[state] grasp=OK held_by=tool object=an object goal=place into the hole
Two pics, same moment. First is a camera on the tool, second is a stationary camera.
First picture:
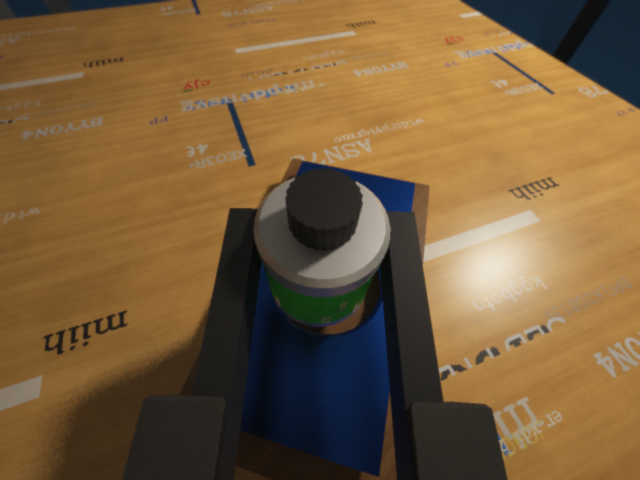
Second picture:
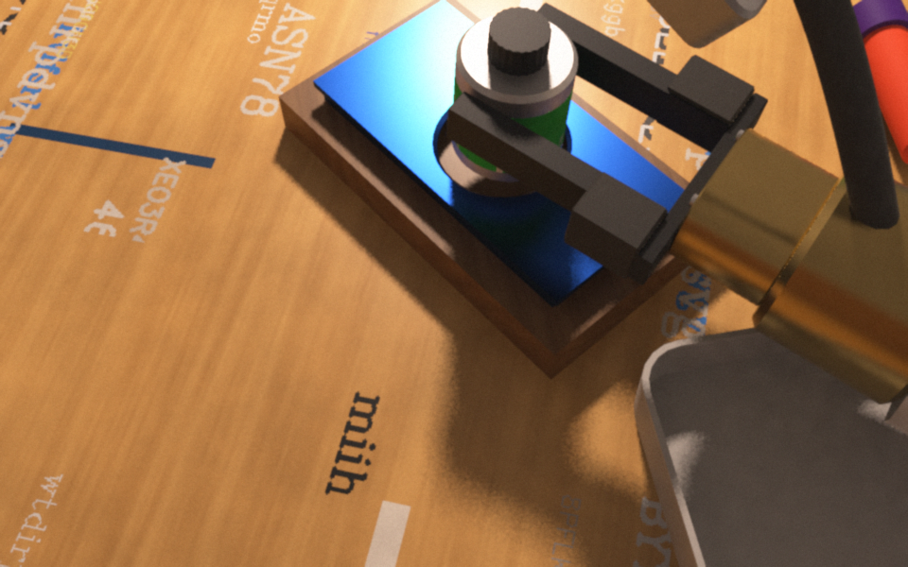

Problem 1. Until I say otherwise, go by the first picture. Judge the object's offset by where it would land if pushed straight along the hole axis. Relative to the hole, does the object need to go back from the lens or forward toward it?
Back from the lens, 4.7 mm.

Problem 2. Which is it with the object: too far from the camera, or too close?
Too close to the camera, 4.7 mm.

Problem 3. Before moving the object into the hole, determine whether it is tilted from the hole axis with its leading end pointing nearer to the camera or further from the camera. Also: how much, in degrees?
3 deg further

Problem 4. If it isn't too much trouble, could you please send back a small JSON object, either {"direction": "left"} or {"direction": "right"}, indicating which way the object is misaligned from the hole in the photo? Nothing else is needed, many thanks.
{"direction": "left"}

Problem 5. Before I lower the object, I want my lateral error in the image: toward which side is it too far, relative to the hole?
The left.

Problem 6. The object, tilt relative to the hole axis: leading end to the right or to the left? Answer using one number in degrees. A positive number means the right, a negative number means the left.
-1
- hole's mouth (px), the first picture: (327, 278)
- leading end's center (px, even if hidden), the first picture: (318, 279)
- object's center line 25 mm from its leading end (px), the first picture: (320, 255)
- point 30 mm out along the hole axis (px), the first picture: (329, 247)
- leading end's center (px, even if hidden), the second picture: (506, 140)
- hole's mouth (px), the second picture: (502, 141)
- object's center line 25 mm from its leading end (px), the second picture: (511, 98)
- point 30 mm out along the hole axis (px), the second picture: (504, 91)
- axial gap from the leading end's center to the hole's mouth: 8.1 mm
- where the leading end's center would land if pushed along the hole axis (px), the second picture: (505, 153)
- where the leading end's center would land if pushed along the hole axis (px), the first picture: (318, 286)

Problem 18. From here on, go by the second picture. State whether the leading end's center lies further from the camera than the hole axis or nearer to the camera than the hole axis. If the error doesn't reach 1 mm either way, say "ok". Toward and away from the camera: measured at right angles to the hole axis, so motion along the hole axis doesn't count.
nearer

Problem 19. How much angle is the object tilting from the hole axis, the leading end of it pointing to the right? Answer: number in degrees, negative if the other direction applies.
-3

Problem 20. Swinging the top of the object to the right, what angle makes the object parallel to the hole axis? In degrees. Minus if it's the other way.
-3
